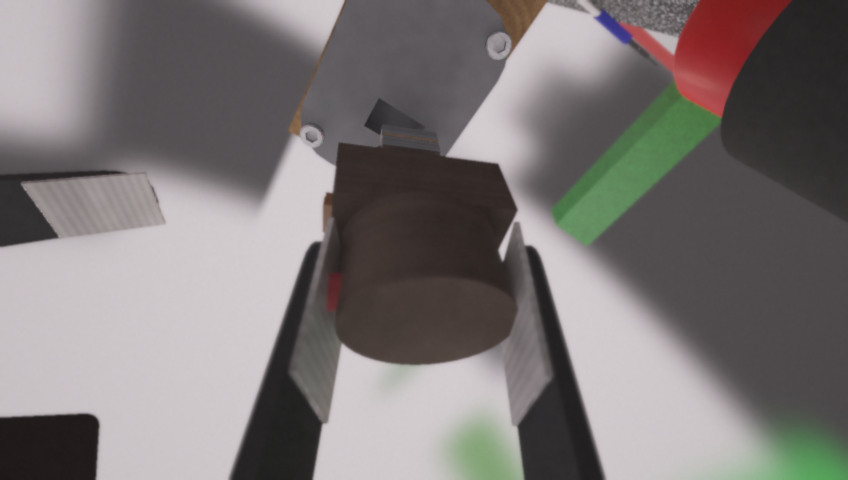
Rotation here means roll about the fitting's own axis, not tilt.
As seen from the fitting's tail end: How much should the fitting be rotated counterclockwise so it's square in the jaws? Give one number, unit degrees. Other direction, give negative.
+11
